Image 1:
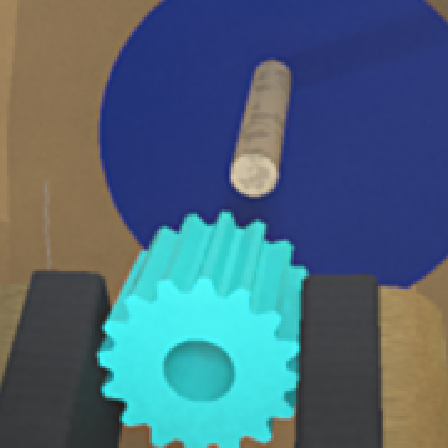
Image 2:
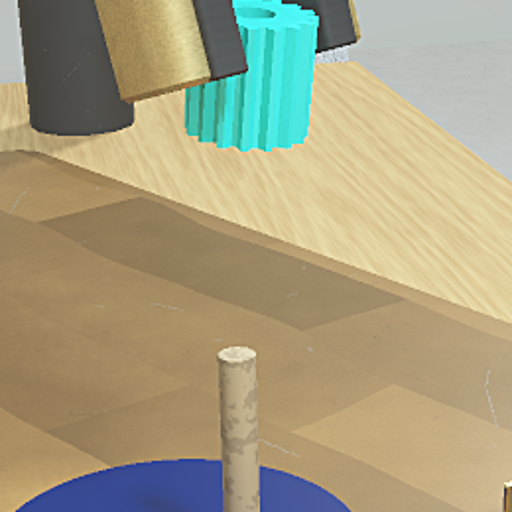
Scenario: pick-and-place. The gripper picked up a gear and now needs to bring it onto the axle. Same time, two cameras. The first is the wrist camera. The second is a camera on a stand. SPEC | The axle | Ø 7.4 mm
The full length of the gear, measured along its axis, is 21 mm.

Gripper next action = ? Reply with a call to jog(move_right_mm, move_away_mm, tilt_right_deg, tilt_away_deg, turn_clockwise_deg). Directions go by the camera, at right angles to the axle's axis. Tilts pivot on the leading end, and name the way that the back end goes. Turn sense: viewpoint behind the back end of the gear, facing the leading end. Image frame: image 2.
jog(-2.9, 1.8, -5, 4, 0)
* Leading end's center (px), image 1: (220, 294)
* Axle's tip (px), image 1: (254, 175)
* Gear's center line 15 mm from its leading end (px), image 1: (205, 348)
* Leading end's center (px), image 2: (245, 131)
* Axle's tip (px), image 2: (236, 354)
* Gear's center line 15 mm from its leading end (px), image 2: (251, 46)
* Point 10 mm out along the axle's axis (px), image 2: (235, 305)
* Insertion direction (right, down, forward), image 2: [0.02, 0.88, 0.48]
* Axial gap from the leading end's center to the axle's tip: 43.5 mm
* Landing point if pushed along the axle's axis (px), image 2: (251, 357)
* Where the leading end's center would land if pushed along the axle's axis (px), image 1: (249, 155)
